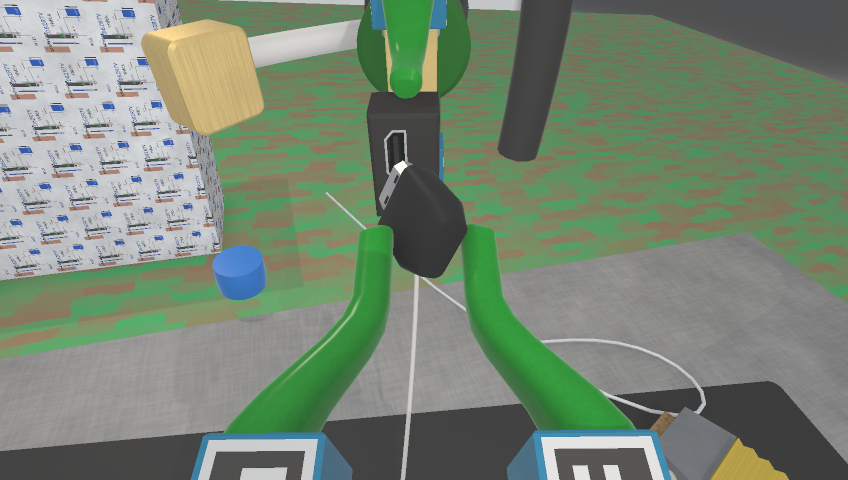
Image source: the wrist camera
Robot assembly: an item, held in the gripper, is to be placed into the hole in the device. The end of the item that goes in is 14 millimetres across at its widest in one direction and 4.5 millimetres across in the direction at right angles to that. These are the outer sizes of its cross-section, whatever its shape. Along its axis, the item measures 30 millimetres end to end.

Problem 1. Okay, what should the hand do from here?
Tilt the item's tail end 23° left and 5° to the far side, pivoting on its tip. Roll it 29° counterclockwise, as seen from its tail end. Move the item 0.3 cm to the near side. Then guide it straight in.
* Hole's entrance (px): (396, 156)
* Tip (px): (393, 184)
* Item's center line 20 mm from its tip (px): (422, 224)
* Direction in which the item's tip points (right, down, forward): [-0.39, -0.56, 0.73]
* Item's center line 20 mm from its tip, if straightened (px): (388, 231)
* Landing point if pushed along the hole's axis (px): (394, 165)
